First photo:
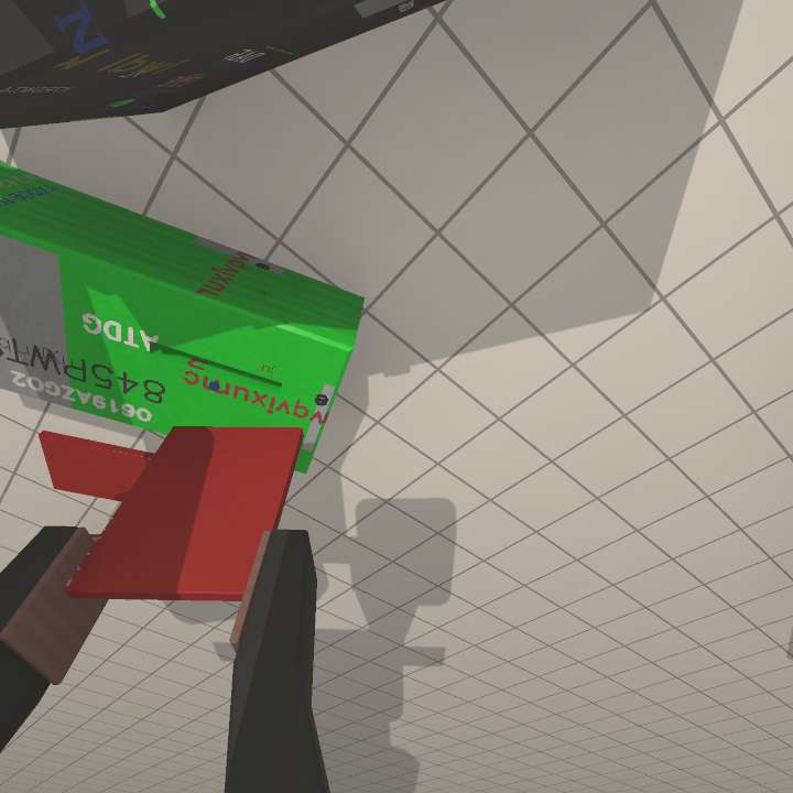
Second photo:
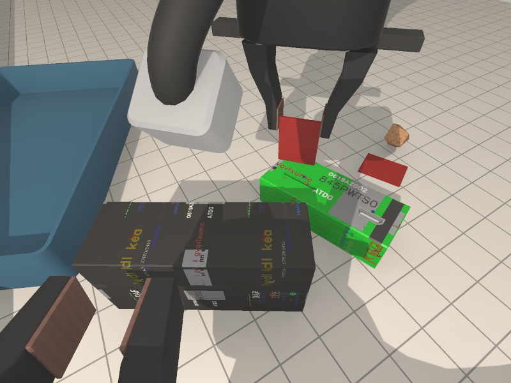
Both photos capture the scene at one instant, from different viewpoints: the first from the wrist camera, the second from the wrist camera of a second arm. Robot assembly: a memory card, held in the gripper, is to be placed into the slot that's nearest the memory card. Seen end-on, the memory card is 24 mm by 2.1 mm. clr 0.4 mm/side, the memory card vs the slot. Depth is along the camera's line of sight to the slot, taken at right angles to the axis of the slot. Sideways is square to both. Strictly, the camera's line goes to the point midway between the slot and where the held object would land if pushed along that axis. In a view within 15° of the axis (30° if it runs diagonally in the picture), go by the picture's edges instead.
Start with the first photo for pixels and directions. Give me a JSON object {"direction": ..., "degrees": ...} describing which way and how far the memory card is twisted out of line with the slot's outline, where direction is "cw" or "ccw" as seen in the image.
{"direction": "ccw", "degrees": 21}
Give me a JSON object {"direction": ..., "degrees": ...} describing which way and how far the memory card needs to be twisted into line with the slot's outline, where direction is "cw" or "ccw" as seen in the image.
{"direction": "cw", "degrees": 21}
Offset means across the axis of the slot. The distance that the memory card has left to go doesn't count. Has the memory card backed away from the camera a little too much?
Yes
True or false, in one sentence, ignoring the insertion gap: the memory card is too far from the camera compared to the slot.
True, it is too far from the camera.
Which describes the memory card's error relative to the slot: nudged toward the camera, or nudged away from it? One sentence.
It's nudged away from the camera.
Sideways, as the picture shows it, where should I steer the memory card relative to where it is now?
Further left
